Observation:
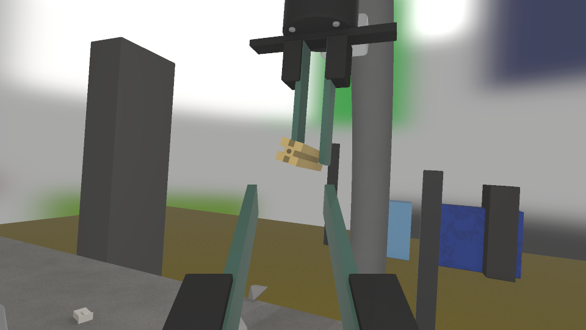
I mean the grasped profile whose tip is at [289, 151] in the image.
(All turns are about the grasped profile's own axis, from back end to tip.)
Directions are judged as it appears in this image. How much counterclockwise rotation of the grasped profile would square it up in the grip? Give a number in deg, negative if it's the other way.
16
